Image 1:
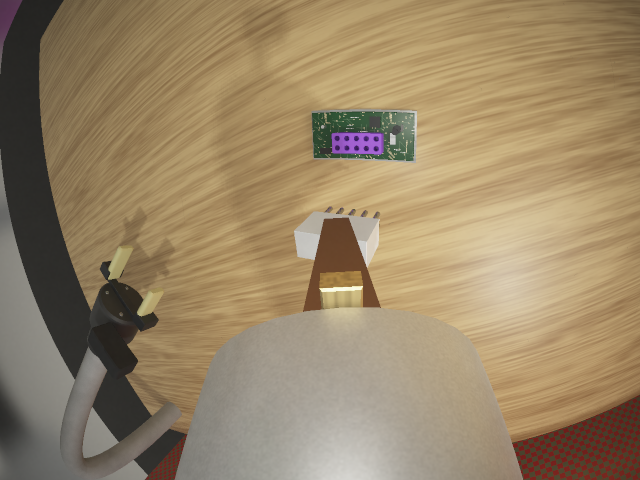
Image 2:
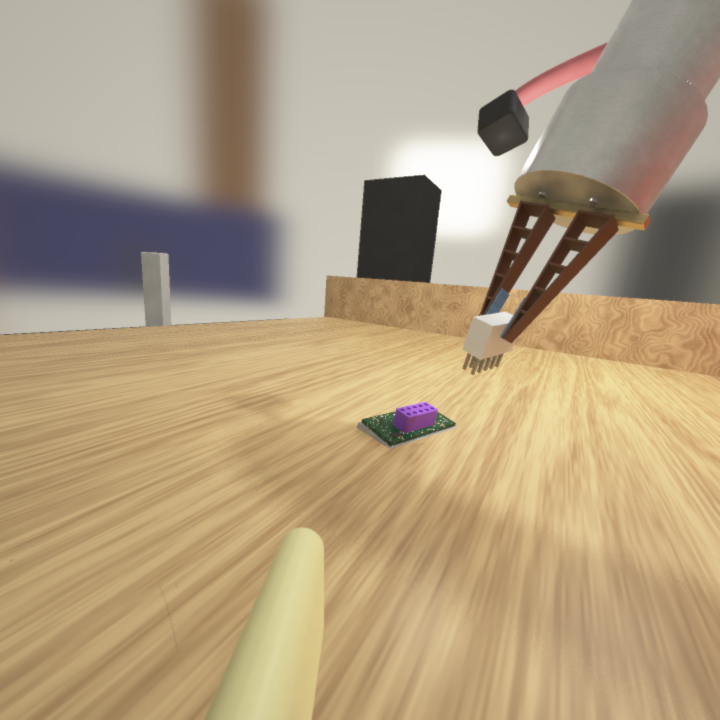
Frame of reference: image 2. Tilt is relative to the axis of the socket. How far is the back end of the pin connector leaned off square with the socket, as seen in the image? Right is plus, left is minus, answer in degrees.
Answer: 2°

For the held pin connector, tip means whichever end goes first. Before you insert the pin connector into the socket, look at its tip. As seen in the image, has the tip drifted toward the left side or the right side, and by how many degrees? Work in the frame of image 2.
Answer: The left side, 2 degrees

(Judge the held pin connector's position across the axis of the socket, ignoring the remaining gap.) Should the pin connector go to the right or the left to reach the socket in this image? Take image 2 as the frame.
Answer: The left

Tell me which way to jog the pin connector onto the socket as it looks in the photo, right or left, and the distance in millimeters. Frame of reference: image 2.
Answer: Left, 41 millimeters

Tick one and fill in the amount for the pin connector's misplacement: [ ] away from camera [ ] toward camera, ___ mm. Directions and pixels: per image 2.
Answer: Toward camera, 16 mm

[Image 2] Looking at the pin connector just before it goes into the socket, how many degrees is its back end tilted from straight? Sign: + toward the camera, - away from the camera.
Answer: +9°

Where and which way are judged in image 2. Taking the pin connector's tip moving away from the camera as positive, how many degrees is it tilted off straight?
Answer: 9°

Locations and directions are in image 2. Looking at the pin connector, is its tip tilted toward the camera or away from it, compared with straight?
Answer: away
